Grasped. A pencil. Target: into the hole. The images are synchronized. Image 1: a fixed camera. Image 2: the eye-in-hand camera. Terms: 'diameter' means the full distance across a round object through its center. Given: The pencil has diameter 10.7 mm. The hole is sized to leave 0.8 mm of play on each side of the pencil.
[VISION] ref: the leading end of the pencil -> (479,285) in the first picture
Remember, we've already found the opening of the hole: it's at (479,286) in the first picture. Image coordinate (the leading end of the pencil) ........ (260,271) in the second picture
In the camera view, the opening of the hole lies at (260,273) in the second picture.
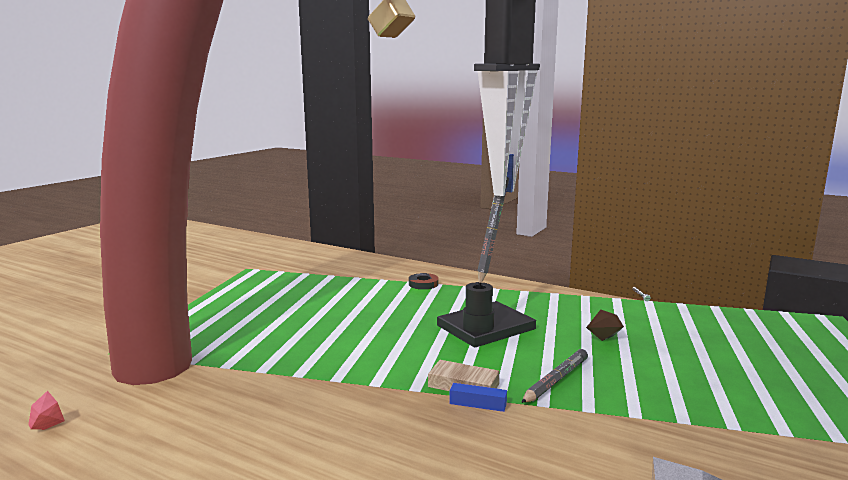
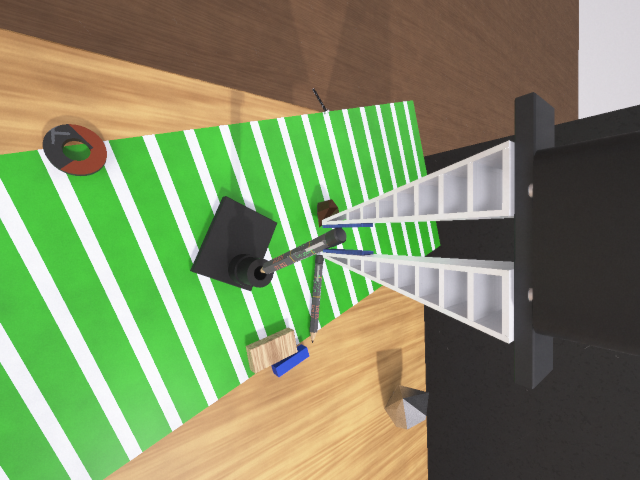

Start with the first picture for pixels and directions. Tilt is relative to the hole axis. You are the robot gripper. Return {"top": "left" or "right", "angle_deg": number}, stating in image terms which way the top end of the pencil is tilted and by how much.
{"top": "right", "angle_deg": 11}
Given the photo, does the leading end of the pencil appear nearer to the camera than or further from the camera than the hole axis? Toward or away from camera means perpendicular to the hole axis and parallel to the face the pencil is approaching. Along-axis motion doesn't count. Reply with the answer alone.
further
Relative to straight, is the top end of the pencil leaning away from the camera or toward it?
It leans 15 degrees away from the camera.
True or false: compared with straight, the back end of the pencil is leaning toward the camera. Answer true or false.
false
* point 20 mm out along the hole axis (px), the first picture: (479,266)
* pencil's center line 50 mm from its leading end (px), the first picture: (490,234)
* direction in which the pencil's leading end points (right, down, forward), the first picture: [-0.21, 0.98, 0.04]
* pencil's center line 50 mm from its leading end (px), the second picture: (291,257)
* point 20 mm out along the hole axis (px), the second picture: (271,275)
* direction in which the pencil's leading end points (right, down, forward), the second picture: [-0.62, 0.30, 0.73]
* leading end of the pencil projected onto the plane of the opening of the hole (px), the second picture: (260,271)
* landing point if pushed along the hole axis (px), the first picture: (479,286)
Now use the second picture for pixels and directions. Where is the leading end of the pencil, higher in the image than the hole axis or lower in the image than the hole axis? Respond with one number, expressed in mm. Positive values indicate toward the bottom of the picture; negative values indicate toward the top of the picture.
-1.3
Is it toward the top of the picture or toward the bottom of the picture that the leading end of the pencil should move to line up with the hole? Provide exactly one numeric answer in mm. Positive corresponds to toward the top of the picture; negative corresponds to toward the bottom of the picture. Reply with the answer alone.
-1.3
